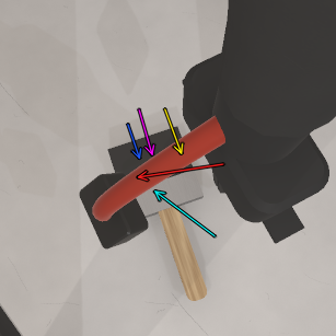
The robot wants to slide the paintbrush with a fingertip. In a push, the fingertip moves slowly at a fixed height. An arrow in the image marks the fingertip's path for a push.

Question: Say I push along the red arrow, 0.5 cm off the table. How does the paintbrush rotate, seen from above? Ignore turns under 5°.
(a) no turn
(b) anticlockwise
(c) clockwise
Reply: b
